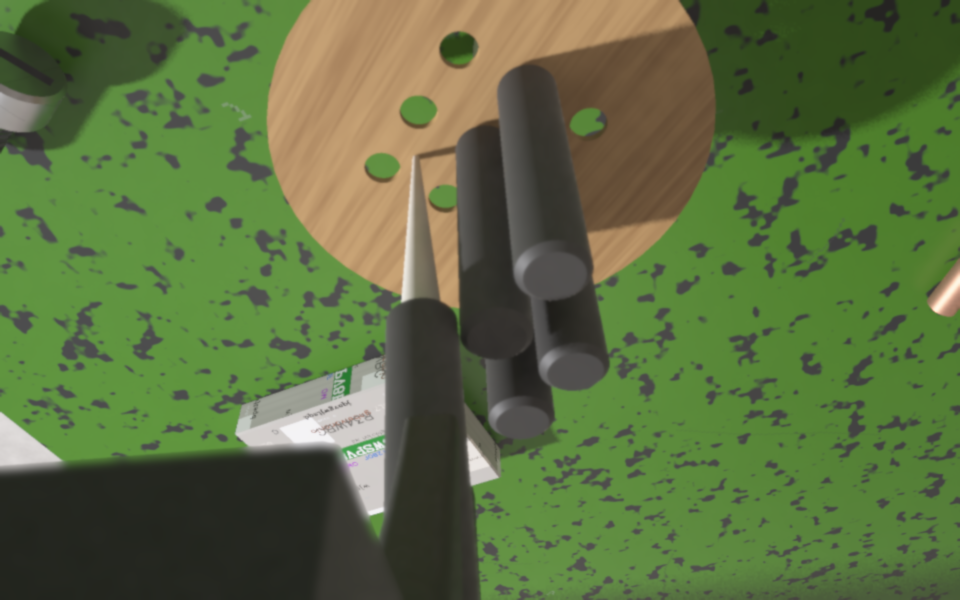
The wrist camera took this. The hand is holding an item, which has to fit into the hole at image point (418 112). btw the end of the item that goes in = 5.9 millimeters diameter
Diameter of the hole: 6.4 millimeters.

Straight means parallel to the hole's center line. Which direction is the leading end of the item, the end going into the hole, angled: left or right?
left
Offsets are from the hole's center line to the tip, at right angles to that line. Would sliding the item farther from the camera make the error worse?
Yes
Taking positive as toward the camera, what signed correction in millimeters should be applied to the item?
+9 mm
